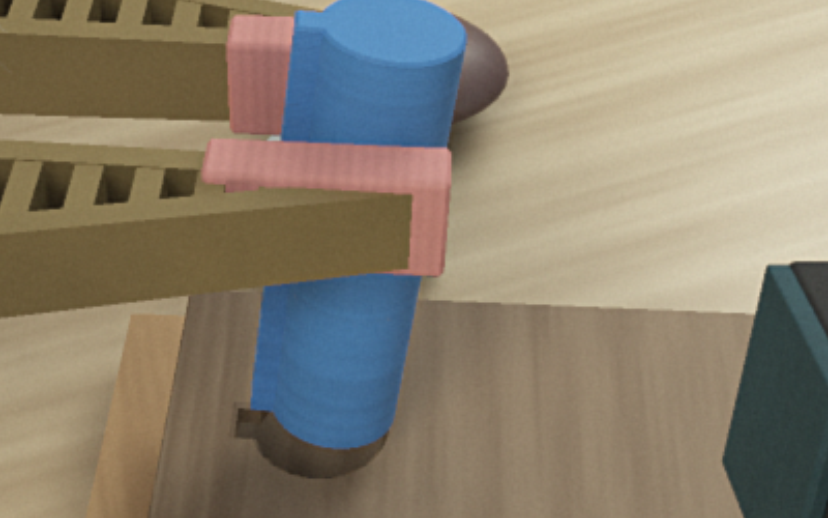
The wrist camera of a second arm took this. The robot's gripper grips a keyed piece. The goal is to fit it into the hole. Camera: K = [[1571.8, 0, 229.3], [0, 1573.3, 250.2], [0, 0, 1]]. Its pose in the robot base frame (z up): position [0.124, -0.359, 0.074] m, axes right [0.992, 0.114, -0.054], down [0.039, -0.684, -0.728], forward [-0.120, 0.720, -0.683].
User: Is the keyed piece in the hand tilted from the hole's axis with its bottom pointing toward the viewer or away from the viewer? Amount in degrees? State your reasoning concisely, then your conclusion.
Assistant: Bottom at [332, 406]
50 mm back along its center line: [385, 76]
If it were straight, that would be at [328, 103]
The difference has a component of 30.8 px away from the viewer
At about 5.56 px/mm, that's 30.8 / 5.56 = 5.5 mm
Its rear end leans asin(5.5 / 50) = 6° that way, so its bottom points toward the viewer
Answer: 6° toward

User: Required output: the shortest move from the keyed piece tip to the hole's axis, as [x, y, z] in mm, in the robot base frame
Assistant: [-1.8, 0.5, 0.0]

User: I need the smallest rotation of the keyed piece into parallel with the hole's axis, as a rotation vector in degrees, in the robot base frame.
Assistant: [7, -7, 0]

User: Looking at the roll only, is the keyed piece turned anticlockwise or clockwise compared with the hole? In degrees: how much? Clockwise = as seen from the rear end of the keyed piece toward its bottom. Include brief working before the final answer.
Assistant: Across its bottom, its midline runs from [260, 401] to [404, 412]
Matched to the hole, that would run from [261, 397] to [404, 416]
So it's rolled about 5° anticlockwise
Answer: 5° anticlockwise

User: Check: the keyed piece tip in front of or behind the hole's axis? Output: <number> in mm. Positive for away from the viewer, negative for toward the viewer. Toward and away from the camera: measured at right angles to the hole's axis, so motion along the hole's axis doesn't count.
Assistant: -0.7

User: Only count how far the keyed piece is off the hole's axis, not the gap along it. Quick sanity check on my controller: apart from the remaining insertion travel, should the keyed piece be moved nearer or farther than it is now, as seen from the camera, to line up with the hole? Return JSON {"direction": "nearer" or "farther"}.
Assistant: {"direction": "farther"}

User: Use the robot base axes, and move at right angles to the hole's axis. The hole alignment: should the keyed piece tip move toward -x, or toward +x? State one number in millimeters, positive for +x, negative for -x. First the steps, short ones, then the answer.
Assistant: Move to the right ≈ -1.7 mm, along [1.00, 0.08, 0.00]
Move away from the viewer ≈ 0.7 mm, along [-0.08, 1.00, 0.00]
x: -1.7 × 1.0 + 0.7 × -0.08 = -1.8 mm
Answer: -1.8

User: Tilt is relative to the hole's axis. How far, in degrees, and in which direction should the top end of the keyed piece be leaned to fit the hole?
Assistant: 7° to the left

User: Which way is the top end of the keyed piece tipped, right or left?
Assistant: It's tipped right.

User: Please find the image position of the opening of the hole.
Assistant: [319, 424]

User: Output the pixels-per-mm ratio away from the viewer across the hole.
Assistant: 5.8

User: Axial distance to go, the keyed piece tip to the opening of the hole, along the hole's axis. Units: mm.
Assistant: 4.2 mm

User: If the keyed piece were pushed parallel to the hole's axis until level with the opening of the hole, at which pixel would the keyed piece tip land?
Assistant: [332, 427]

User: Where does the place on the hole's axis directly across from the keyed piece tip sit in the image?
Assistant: [319, 403]
